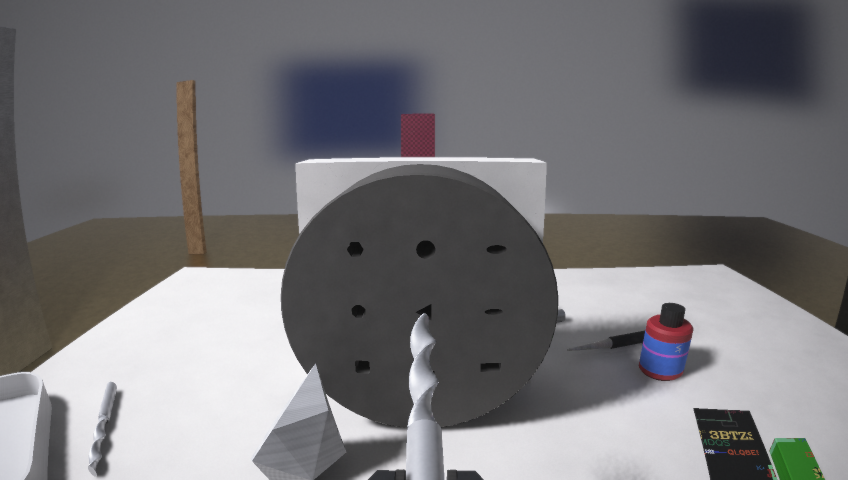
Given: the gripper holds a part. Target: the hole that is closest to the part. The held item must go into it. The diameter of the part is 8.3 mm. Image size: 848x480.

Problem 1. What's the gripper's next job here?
Tilt the part's tail end 4.8 degrees nearer to the camera, pivoting on its leading end. Shift the part 1 mm to the left and 7 mm nearer to the camera. Then slide it straight in.
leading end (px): (423, 323)
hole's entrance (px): (425, 249)
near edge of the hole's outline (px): (426, 240)
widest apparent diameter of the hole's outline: 19 px
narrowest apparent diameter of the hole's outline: 18 px
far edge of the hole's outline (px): (425, 258)
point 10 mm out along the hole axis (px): (425, 255)
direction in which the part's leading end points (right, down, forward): [-0.03, -0.32, 0.95]
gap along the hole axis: 67 mm
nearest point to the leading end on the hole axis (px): (422, 303)
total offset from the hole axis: 7 mm
